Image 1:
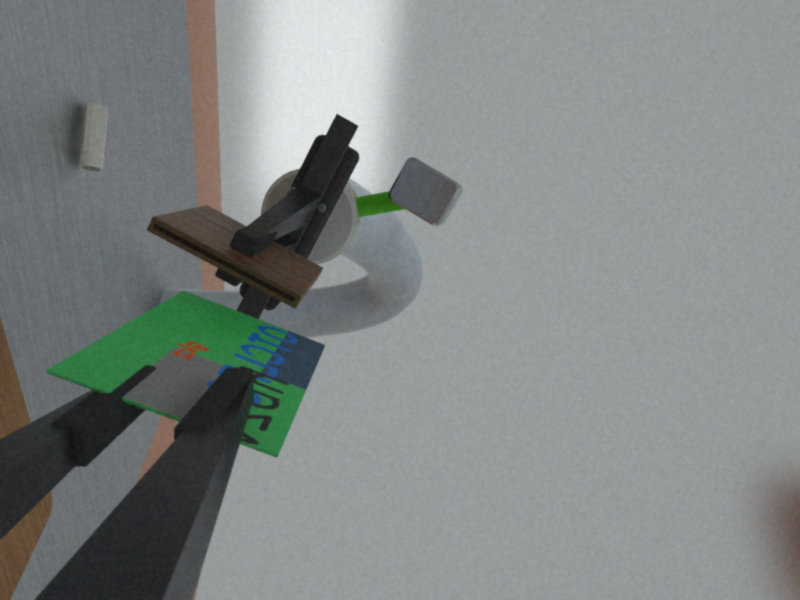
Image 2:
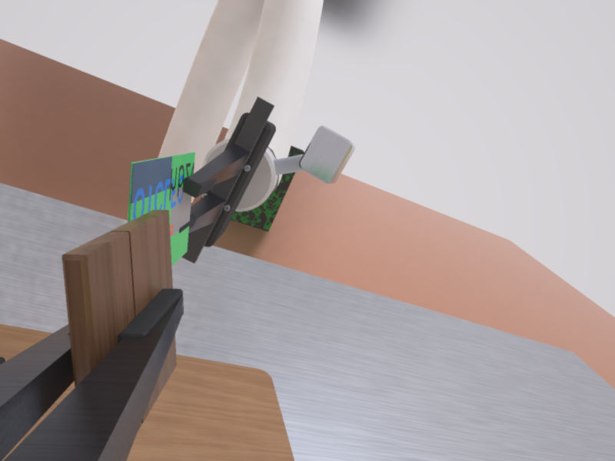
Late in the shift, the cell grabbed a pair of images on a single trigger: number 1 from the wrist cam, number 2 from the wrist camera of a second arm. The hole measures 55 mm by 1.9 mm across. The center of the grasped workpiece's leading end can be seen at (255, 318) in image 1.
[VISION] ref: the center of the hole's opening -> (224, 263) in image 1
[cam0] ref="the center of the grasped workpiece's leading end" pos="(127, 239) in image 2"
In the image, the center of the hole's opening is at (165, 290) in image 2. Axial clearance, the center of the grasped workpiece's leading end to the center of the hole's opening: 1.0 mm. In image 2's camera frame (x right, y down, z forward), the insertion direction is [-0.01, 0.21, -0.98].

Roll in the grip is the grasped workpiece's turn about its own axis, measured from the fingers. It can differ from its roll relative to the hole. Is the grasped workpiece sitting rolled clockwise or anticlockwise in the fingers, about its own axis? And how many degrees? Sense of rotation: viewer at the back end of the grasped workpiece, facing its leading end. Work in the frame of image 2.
20° clockwise
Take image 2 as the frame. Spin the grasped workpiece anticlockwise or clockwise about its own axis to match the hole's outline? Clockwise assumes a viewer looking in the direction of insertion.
clockwise
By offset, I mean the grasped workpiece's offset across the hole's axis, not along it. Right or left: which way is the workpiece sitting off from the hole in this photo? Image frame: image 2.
left
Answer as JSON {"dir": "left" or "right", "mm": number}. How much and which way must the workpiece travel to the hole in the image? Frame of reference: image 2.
{"dir": "right", "mm": 12.5}
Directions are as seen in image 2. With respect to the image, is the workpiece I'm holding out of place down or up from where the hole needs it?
up
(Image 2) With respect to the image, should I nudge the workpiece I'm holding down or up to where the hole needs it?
down
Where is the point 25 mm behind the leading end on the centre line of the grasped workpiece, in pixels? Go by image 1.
(236, 338)
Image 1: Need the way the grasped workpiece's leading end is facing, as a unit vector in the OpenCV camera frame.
[0.01, -0.22, 0.98]
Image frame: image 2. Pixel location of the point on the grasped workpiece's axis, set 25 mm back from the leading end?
(151, 225)
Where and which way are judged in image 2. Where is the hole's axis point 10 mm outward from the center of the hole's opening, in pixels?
(173, 281)
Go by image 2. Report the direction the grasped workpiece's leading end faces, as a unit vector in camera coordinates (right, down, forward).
[-0.01, 0.21, -0.98]
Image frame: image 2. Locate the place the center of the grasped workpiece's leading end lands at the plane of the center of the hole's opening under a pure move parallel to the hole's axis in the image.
(126, 240)
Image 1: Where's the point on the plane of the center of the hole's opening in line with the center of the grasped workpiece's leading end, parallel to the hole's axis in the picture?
(255, 318)
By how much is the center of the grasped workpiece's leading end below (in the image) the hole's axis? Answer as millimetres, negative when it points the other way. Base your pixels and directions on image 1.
20.1
